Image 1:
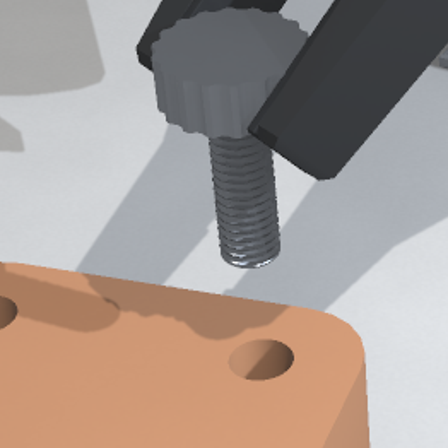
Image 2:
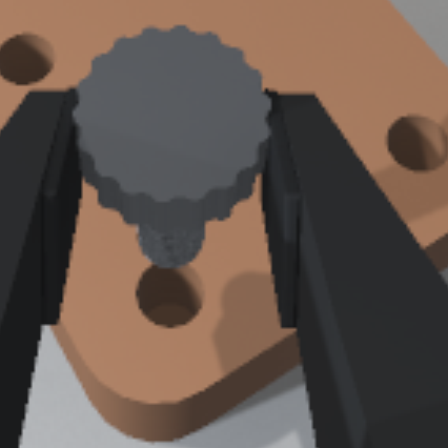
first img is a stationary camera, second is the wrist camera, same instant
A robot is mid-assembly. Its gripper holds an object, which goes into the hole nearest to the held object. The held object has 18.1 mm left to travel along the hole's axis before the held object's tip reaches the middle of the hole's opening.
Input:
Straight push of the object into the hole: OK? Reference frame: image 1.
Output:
Yes. It's lined up and straight, so push it straight in.
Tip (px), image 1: (250, 252)
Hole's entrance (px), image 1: (261, 359)
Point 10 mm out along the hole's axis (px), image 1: (255, 301)
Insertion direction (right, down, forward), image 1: [0.00, 0.82, 0.58]
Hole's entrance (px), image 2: (170, 293)
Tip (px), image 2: (170, 237)
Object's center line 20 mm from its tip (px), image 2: (171, 160)
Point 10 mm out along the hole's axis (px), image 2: (170, 263)
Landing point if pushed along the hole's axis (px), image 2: (170, 292)
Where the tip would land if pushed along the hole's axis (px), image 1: (261, 359)
